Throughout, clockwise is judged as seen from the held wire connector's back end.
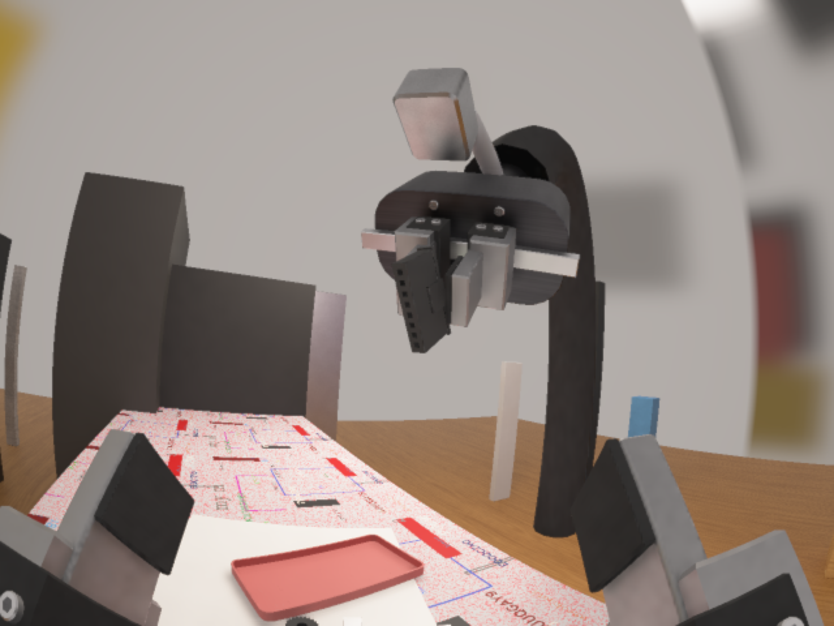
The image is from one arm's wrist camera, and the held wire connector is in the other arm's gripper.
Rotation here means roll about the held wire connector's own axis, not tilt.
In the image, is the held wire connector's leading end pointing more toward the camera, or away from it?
toward

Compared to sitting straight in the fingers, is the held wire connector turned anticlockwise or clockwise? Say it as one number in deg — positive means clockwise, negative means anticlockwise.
14

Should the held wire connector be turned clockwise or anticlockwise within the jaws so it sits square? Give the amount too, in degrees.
14 degrees anticlockwise
